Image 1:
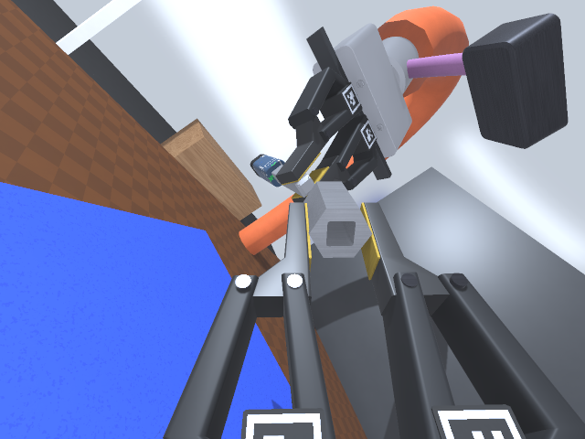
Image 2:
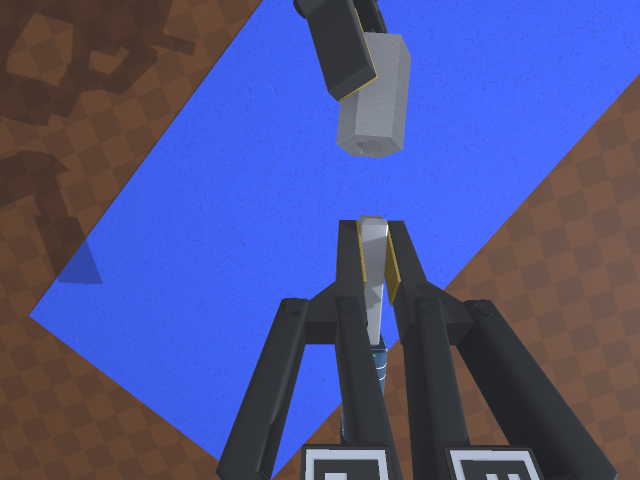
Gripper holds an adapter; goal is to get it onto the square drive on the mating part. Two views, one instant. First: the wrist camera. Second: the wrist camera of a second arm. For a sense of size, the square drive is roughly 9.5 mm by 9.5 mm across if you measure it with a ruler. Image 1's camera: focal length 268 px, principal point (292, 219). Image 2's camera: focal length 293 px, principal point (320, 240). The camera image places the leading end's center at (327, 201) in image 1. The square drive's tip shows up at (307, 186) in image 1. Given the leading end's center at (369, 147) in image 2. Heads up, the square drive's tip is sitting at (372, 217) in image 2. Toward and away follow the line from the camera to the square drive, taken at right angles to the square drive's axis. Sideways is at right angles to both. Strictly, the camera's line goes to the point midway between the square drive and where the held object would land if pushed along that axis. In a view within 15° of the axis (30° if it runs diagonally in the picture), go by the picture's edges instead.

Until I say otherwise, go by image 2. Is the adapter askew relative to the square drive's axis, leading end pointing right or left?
Left
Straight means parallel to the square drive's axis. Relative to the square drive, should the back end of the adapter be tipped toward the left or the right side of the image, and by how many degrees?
Toward the left side, 2 degrees
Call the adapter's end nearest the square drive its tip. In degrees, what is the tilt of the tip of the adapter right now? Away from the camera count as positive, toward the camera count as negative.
-20°
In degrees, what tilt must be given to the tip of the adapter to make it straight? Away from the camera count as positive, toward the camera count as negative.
+20°
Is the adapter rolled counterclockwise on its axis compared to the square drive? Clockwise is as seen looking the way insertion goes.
No
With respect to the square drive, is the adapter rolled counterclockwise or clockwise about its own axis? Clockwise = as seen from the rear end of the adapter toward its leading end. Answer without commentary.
Clockwise
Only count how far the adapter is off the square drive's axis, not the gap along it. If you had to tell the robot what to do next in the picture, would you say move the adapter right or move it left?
I'd say move it right.
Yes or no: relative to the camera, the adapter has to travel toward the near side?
Yes
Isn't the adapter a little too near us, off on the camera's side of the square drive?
No
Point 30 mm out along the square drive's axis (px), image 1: (334, 198)
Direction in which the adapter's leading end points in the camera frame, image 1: [-0.02, -0.41, 0.91]
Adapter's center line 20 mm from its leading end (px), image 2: (374, 90)
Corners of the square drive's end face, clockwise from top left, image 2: (360, 214), (381, 215), (386, 219), (363, 219)
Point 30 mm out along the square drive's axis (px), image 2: (378, 127)
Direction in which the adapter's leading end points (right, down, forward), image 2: [-0.10, 0.99, -0.05]
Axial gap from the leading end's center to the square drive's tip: 23.7 mm
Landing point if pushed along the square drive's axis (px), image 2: (365, 216)
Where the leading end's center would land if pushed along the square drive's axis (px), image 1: (307, 191)
